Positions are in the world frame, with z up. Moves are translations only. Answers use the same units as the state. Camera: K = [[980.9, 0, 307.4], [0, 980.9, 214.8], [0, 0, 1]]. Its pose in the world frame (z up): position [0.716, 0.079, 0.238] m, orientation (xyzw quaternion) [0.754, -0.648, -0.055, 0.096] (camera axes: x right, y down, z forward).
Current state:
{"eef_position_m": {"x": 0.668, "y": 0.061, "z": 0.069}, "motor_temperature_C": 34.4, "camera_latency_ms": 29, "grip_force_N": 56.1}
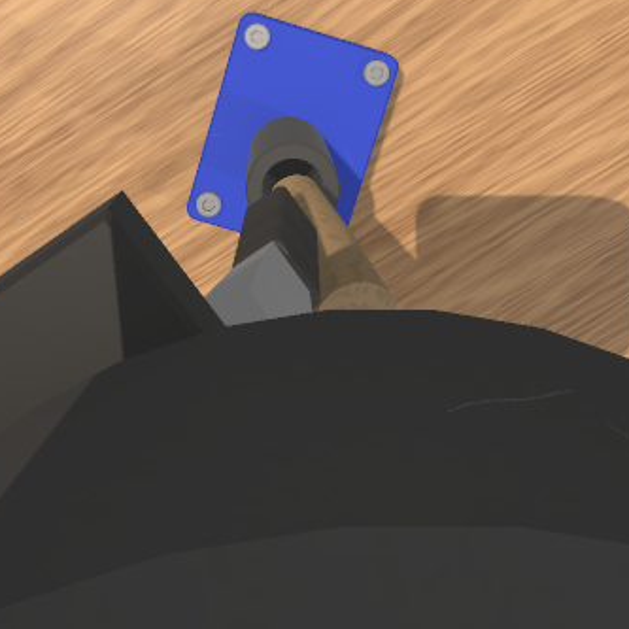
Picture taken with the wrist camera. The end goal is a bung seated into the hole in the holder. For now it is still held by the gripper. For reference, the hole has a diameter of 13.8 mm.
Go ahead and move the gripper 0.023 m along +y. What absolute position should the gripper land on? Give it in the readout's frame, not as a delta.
{"x": 0.668, "y": 0.084, "z": 0.069}
